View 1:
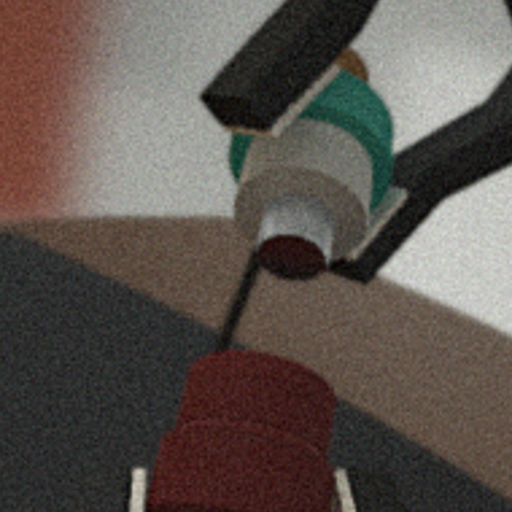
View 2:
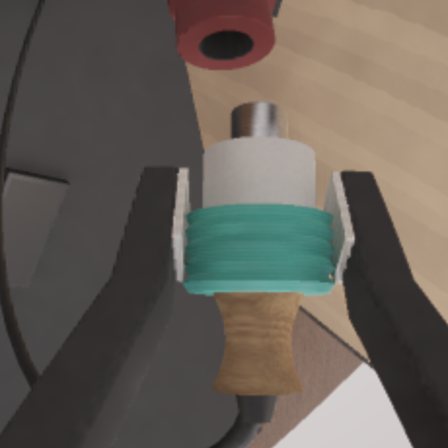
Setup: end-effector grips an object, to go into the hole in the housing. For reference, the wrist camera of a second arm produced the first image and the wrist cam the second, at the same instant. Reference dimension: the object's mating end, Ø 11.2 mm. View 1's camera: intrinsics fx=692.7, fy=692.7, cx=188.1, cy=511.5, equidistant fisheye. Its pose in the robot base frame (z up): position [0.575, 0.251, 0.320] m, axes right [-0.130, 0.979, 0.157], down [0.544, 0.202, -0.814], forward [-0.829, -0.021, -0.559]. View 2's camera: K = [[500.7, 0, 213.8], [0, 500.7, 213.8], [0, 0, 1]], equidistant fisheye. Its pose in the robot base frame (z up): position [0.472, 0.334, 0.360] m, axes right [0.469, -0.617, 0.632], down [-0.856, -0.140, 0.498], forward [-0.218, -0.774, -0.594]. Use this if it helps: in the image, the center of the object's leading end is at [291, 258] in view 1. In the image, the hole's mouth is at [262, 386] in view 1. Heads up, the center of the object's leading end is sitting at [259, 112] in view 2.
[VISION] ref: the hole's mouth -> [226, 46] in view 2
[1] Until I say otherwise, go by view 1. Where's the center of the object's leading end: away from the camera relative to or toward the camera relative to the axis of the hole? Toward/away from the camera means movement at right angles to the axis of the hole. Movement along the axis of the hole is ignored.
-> Toward
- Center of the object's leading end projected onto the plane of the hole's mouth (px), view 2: [249, 34]
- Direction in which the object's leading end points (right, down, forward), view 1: [-0.23, 0.91, -0.34]
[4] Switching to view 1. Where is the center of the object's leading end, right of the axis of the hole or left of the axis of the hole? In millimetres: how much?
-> Right, 1 mm
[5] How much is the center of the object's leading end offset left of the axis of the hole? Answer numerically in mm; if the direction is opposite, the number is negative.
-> -1
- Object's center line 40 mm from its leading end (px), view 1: [320, 108]
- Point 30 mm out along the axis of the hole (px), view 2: [238, 174]
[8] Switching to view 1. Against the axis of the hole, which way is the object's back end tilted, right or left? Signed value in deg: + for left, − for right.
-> -1
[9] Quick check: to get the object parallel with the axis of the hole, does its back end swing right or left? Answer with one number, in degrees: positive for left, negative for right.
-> 1
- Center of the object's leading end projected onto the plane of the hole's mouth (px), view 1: [270, 368]
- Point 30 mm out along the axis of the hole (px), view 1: [293, 227]
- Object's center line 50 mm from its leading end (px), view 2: [257, 375]
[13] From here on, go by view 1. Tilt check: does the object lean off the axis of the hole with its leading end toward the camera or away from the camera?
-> Toward
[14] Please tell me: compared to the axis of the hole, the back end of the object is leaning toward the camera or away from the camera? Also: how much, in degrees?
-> Away, 6 degrees
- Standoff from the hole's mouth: 19 mm
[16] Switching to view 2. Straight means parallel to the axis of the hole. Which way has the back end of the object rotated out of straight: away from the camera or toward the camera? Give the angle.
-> Away from the camera, 2°
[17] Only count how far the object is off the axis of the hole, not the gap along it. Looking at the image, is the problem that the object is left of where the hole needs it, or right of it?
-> It's right of it.
